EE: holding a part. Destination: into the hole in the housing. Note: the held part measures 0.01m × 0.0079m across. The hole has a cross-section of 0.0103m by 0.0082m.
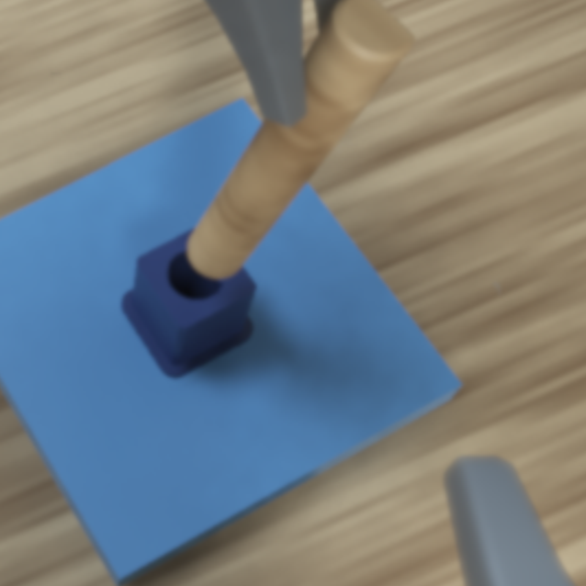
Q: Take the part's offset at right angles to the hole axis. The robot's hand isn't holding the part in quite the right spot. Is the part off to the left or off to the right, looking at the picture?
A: It's off to the right.
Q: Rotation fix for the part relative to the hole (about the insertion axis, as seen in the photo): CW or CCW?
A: CW
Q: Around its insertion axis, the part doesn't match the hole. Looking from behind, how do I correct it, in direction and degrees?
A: Clockwise by 12.5°
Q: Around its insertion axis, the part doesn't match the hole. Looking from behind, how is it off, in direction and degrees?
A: Counter-clockwise by 12.5°
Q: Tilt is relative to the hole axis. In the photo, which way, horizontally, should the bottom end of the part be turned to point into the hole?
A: Right
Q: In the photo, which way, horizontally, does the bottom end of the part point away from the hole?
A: Left
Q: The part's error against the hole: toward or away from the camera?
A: Toward
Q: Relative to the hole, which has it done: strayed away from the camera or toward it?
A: toward
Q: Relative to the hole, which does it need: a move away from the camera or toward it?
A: away
